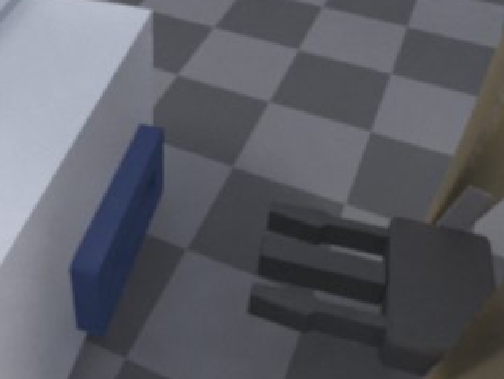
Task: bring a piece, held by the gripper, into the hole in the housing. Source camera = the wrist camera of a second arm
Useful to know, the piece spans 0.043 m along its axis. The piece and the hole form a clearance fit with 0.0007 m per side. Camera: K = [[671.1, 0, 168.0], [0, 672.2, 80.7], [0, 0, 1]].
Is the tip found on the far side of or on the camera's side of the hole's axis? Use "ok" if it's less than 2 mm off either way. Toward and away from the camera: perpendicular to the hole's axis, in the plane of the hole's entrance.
ok
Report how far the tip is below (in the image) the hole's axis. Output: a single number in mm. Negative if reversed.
-0.1
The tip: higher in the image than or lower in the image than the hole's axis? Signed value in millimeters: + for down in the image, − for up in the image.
-0.1
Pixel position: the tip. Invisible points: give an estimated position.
(259, 254)
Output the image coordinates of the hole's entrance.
(135, 225)
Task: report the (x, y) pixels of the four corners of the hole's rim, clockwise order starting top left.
(155, 165), (155, 190), (113, 292), (111, 267)
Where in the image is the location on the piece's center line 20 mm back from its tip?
(363, 279)
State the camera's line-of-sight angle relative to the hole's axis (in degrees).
77
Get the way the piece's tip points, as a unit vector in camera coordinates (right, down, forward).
[-0.96, -0.18, 0.22]
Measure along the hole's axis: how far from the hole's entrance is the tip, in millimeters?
25.9 mm
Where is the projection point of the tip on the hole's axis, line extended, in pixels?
(259, 255)
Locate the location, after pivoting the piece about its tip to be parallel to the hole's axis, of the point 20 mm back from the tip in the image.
(363, 279)
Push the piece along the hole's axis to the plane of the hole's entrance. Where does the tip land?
(135, 224)
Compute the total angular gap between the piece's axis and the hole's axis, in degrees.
0
